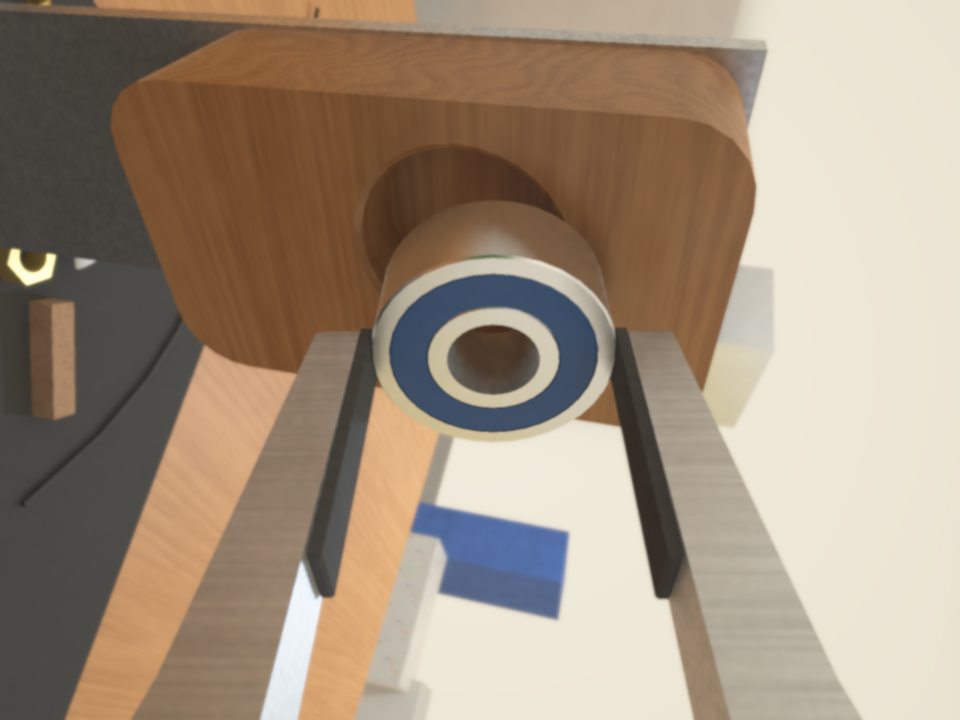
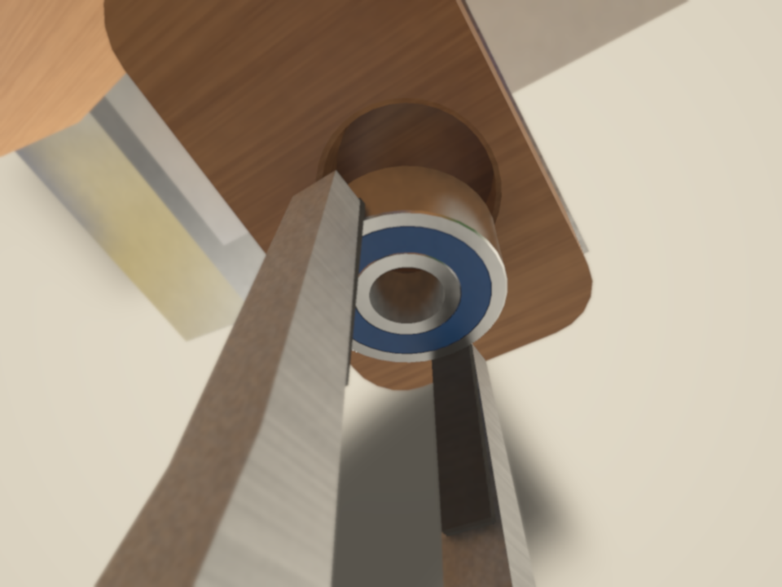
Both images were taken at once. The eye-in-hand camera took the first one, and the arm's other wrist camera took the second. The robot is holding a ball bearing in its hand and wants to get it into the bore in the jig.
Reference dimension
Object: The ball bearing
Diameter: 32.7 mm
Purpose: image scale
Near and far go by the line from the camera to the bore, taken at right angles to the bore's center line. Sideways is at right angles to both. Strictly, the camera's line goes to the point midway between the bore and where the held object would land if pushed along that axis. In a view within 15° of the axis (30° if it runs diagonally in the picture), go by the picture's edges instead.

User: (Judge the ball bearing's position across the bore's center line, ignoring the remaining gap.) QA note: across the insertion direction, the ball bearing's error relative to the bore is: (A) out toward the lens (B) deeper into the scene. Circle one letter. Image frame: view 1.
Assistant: B

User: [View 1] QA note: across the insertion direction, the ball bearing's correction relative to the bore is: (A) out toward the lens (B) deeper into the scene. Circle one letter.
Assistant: A

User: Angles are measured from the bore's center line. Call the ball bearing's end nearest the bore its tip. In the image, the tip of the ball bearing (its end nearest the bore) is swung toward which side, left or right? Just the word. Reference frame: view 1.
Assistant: left

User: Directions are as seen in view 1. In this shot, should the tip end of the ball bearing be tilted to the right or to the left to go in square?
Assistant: It should be tilted to the right.
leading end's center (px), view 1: [493, 300]
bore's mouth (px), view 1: [459, 253]
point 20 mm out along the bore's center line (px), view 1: [420, 331]
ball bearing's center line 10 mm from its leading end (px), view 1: [493, 343]
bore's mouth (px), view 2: [406, 195]
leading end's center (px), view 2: [406, 247]
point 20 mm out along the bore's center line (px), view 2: [392, 238]
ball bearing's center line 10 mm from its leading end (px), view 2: [406, 282]
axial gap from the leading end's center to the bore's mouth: 6.4 mm
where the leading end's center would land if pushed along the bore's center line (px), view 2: [409, 233]
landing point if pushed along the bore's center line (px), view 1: [502, 277]

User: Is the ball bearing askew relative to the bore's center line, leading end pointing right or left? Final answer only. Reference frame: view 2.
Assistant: left

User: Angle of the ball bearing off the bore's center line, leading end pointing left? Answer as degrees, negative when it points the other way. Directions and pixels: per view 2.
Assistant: 9.2
